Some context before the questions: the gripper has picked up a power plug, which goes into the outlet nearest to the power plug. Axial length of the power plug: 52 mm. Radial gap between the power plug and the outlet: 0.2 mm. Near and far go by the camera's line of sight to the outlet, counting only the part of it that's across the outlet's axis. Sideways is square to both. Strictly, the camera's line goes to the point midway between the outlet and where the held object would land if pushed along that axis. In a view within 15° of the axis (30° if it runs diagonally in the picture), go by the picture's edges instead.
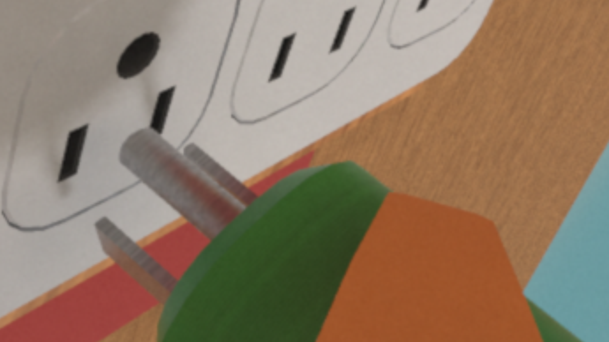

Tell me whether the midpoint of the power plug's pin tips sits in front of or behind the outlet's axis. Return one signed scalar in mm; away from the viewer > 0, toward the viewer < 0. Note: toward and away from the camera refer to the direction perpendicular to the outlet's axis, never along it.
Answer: +3.4
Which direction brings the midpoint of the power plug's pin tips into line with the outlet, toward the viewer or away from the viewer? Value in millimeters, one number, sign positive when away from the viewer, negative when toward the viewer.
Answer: -3.4
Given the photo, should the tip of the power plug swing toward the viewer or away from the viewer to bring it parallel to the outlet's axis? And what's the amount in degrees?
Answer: 0 degrees
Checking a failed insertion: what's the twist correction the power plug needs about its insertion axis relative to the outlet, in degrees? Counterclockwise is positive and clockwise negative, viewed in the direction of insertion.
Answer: -24°
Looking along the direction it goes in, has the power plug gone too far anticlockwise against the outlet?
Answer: Yes
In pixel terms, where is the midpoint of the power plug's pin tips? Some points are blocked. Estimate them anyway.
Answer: [140, 171]
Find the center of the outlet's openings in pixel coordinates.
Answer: [127, 97]
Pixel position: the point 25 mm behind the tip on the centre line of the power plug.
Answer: [309, 316]
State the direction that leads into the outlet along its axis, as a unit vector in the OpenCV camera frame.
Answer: [-0.77, -0.57, 0.30]
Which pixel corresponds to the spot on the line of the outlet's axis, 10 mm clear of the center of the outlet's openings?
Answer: [192, 151]
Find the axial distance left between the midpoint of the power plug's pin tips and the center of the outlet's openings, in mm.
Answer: 5.4 mm
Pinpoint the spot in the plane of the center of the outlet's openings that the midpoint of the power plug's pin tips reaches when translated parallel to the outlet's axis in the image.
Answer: [106, 142]
